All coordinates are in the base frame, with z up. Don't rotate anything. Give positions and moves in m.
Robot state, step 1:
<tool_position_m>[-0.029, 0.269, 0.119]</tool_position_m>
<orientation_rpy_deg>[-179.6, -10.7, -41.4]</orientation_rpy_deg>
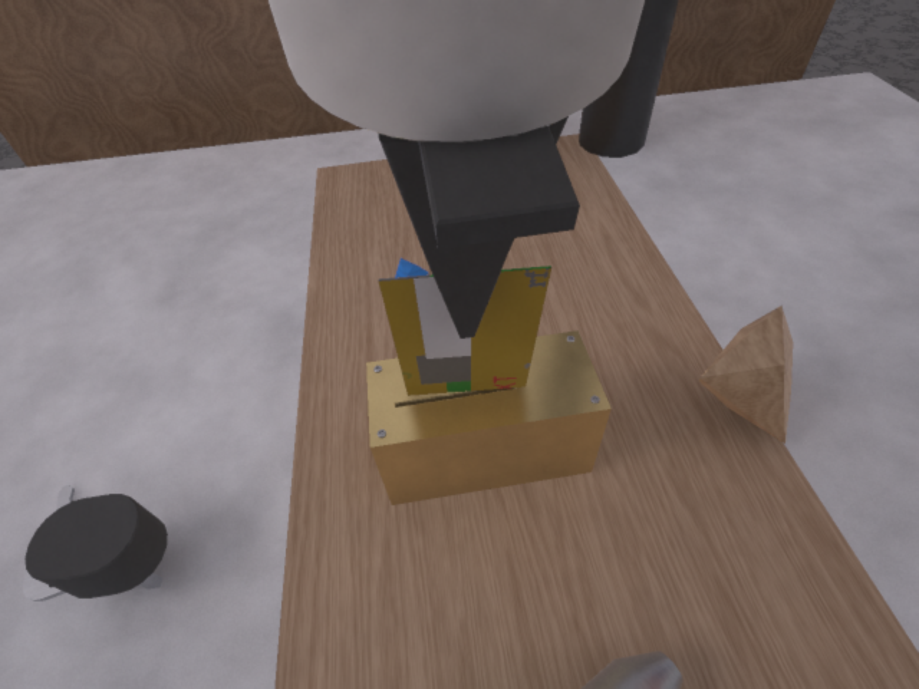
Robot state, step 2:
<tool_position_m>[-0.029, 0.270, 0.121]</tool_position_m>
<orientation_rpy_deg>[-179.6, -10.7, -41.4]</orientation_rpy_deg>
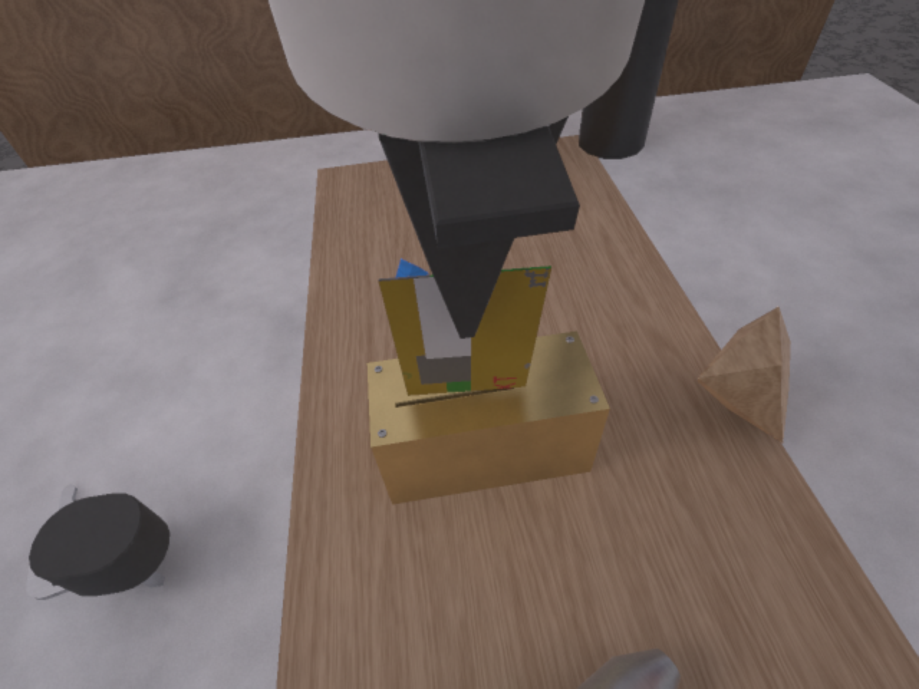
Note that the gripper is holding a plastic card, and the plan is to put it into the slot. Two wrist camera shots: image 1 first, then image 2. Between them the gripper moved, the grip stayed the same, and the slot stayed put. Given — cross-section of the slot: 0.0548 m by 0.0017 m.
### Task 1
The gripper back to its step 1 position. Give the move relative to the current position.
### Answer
[0.000, -0.001, -0.002]
